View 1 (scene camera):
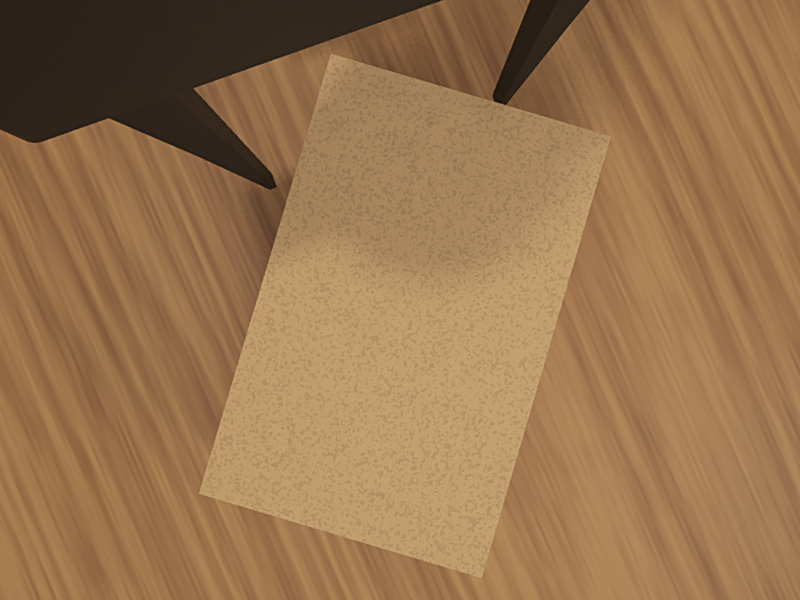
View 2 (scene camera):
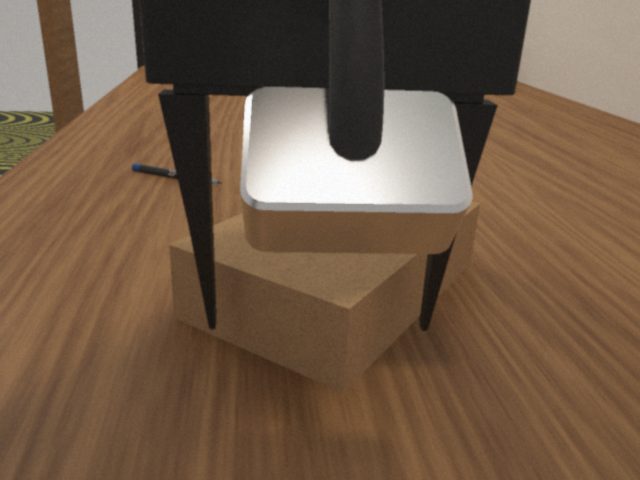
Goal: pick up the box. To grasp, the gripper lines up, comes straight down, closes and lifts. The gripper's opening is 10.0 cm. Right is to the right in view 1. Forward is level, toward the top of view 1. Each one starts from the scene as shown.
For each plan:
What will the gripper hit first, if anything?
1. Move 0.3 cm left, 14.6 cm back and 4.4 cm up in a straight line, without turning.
The box
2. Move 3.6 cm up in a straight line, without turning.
Nothing
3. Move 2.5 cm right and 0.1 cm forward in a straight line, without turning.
The box
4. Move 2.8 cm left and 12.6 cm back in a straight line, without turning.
The box
